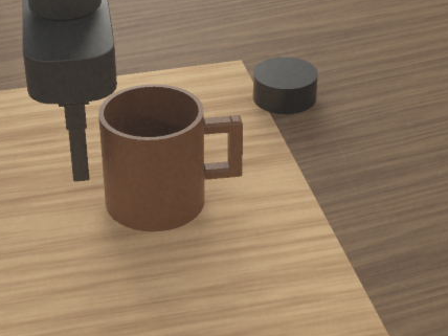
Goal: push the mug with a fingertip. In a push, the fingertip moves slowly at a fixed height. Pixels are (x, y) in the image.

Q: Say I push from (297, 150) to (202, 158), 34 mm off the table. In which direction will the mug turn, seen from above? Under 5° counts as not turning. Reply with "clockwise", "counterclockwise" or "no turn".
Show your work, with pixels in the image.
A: In the image, it goes mostly left.
The center of mass is at (161, 163).
The push's line passes through the center of mass.
Pushing left, through the center of mass, slides it with almost no turn.
Answer: no turn
